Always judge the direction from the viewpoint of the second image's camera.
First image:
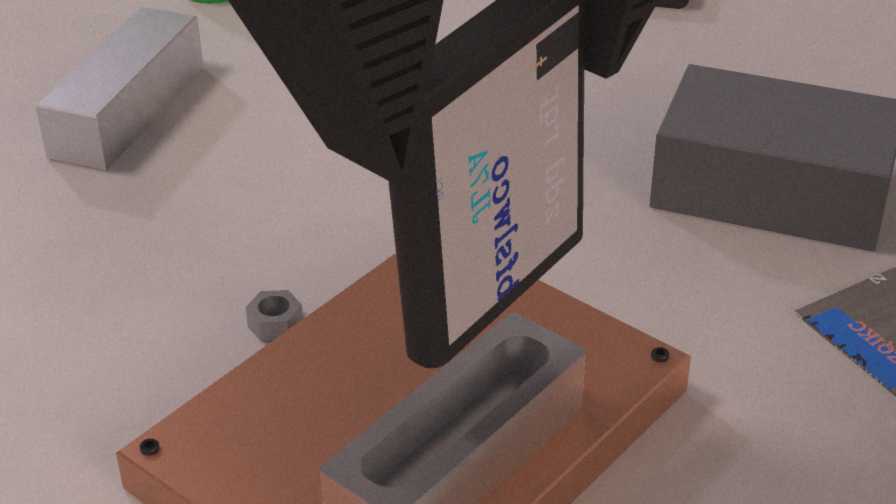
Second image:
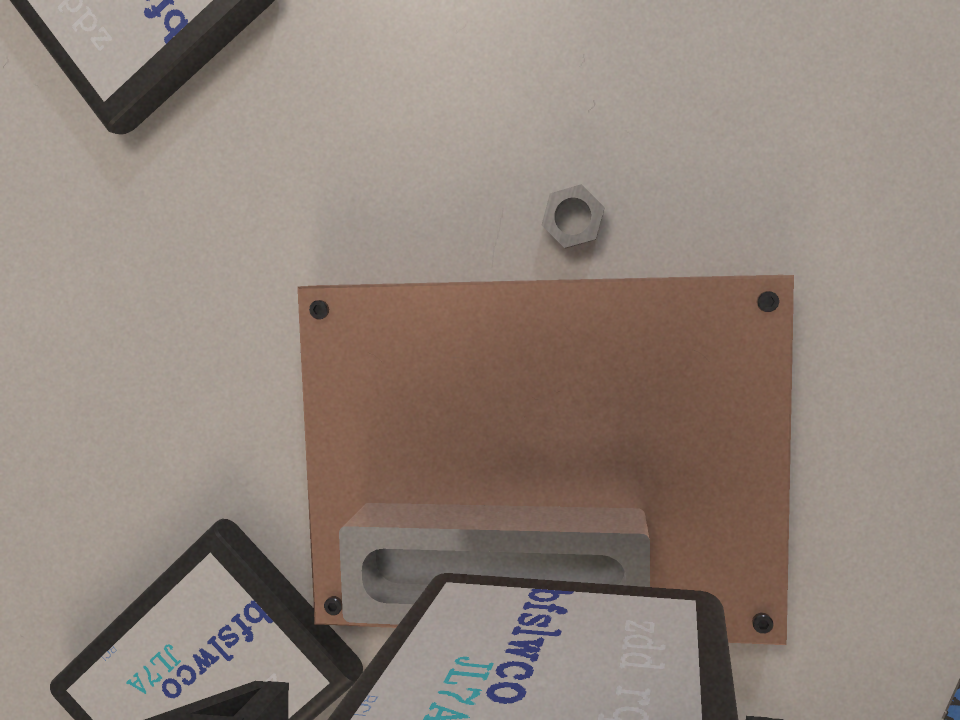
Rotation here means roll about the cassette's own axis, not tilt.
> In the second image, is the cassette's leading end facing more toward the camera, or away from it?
away

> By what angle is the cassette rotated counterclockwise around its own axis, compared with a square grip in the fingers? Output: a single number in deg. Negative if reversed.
3.9

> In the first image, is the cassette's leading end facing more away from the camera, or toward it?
away
